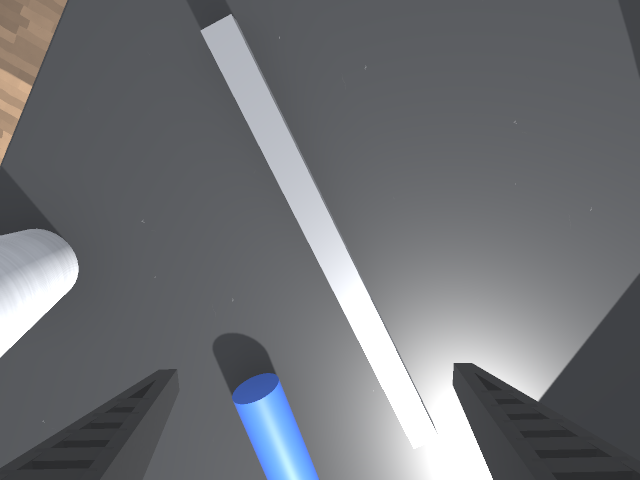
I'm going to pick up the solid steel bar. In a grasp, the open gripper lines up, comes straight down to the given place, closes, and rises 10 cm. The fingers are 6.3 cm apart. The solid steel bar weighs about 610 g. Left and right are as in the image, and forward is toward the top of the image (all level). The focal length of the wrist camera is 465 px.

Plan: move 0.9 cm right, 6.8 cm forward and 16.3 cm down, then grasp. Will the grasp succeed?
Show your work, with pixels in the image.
Open fingertips: [273, 97] and [392, 95]
Their height above the table: 1.0 cm
Way in: a finger hits the solid steel bar at [264, 102].
Answer: No
